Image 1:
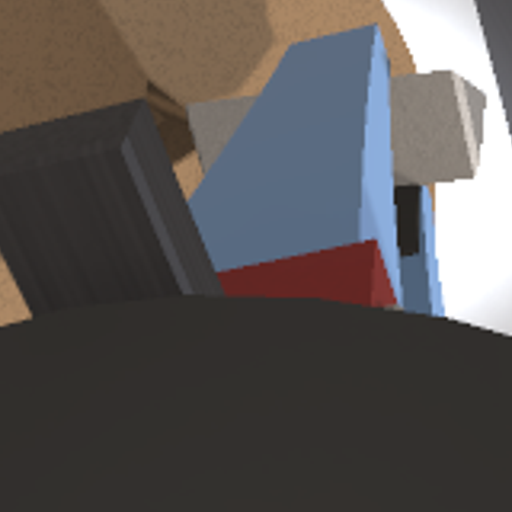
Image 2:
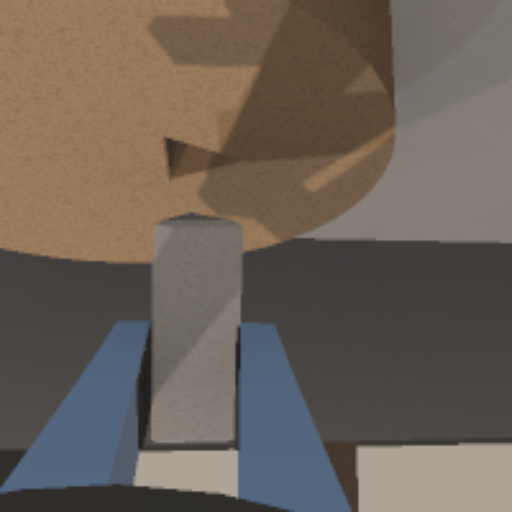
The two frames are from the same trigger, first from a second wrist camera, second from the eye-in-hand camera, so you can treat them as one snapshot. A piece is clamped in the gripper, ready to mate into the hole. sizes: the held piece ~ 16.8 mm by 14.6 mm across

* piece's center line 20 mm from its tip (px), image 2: (193, 319)

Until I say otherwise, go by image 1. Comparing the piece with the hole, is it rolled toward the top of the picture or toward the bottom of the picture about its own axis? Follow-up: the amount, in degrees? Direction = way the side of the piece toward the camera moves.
20° down

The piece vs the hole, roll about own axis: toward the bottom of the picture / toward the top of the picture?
down

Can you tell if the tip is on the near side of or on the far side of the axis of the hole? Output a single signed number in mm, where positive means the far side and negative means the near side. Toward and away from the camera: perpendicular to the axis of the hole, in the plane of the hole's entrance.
-1

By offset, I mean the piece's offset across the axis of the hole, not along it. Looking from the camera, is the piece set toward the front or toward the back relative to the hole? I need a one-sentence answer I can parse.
It is set toward the front.
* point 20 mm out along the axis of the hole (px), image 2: (189, 255)
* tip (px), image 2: (195, 217)
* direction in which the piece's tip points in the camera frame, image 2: [0.03, -0.98, -0.19]
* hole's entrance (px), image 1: (170, 134)
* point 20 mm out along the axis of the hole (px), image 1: (241, 155)
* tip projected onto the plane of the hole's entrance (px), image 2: (198, 158)
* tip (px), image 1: (207, 145)
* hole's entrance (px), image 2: (194, 161)
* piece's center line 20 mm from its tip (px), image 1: (324, 131)
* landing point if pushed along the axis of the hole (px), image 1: (164, 132)

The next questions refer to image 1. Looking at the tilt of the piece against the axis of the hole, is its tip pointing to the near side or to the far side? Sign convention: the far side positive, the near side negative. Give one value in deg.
-24

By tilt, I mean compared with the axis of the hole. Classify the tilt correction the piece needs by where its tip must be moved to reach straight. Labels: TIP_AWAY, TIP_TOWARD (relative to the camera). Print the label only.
TIP_AWAY
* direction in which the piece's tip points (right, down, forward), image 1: [-0.95, 0.14, 0.29]
